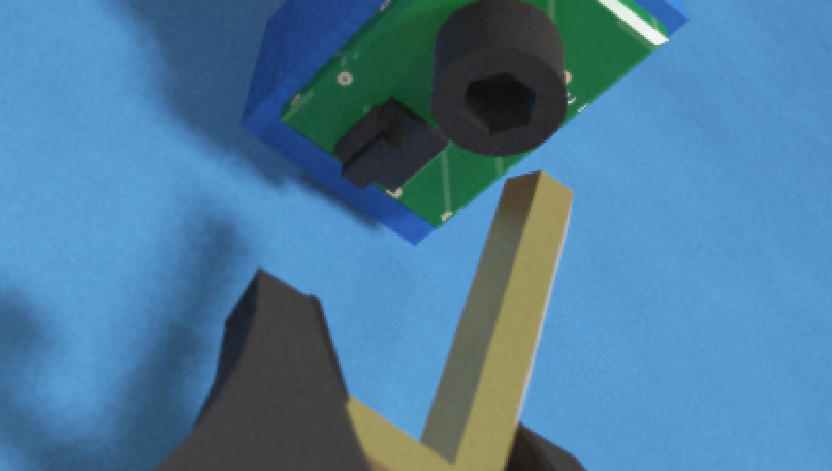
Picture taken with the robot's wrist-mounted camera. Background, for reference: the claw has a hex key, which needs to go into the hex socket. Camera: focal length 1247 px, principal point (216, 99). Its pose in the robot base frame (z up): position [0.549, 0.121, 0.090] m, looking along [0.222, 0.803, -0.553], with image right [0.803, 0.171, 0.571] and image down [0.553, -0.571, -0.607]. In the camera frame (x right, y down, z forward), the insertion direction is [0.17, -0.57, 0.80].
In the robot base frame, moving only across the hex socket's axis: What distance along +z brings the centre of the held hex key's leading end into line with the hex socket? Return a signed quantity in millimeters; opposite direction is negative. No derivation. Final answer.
+1

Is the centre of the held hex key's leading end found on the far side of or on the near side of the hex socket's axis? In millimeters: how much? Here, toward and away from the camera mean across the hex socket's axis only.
far side, 6 mm

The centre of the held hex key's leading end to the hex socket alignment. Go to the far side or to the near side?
near side
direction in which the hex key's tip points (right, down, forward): [0.37, -0.53, 0.77]
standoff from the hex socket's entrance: 9 mm

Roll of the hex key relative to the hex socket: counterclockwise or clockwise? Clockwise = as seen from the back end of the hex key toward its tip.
counterclockwise

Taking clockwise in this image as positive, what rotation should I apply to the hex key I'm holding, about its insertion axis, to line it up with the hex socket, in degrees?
+8°
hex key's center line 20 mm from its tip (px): (500, 326)
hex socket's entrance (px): (498, 103)
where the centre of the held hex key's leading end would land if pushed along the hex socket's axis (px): (535, 144)
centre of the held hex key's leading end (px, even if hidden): (538, 197)

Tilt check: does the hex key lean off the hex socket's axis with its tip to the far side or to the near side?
far side

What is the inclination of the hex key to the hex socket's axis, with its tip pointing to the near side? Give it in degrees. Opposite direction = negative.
-3

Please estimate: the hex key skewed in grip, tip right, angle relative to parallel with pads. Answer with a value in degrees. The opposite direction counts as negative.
+5

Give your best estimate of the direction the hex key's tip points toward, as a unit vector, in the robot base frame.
[0.17, 0.98, 0.11]

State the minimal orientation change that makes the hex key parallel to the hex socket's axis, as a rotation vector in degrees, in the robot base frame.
[-6, 0, 10]

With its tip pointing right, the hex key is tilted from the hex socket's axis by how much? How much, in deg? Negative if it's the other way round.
+11

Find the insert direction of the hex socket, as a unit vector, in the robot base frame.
[0.00, 1.00, 0.00]
